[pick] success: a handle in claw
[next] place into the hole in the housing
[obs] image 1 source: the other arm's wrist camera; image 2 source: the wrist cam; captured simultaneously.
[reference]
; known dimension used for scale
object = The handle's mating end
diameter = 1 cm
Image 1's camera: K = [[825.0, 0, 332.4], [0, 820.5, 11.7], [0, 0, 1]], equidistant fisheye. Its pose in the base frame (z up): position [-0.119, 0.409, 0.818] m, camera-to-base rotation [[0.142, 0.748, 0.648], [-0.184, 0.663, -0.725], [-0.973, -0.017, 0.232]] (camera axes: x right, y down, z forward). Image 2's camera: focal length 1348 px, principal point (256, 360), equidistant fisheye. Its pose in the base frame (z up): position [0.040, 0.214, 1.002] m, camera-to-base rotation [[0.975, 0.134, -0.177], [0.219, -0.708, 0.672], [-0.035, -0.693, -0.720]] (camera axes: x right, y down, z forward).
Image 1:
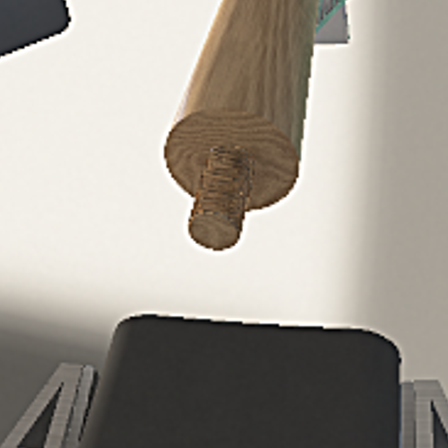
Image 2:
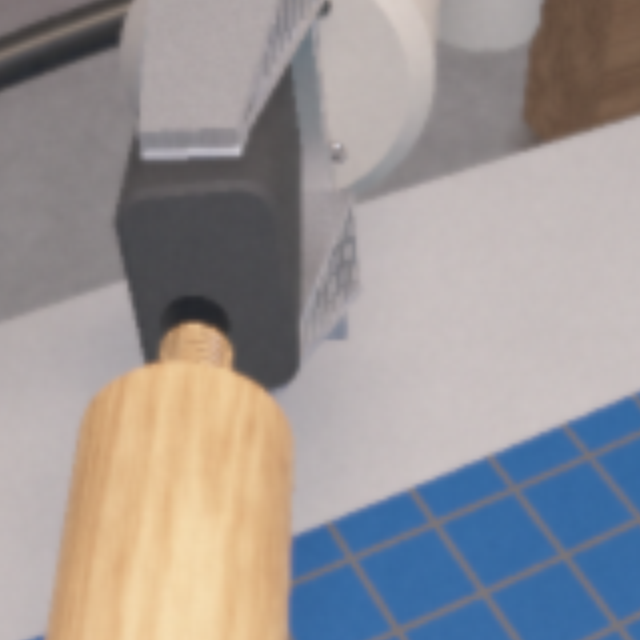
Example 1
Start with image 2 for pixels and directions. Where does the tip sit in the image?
(195, 351)

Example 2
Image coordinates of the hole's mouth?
(194, 324)

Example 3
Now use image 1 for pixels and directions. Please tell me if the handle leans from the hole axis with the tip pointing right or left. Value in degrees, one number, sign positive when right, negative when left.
0

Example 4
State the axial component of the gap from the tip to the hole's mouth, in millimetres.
30.0 mm

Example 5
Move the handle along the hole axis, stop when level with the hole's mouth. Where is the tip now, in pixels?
(180, 368)

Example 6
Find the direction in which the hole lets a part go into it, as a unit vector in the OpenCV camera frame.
[-0.07, 0.50, -0.86]

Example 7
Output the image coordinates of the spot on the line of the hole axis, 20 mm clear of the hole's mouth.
(302, 261)

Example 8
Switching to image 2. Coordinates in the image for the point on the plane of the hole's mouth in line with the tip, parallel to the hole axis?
(209, 233)

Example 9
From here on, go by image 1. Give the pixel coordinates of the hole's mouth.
(289, 359)

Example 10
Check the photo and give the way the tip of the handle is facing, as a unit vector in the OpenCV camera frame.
[-0.06, 0.50, -0.86]

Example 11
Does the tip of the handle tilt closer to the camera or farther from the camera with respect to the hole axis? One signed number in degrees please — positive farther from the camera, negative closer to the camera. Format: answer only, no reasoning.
0

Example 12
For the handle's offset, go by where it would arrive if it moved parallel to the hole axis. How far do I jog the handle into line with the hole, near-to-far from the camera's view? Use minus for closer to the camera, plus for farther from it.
-8.1 mm

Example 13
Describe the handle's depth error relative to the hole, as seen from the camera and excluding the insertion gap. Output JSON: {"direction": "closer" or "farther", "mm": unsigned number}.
{"direction": "farther", "mm": 8.1}

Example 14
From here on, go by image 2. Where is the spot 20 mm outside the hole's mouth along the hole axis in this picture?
(185, 403)

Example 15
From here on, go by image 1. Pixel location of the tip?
(213, 233)

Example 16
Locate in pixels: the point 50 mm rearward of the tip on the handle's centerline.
(252, 76)

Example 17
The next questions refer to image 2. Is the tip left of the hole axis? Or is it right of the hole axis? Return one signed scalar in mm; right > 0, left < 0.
0.6
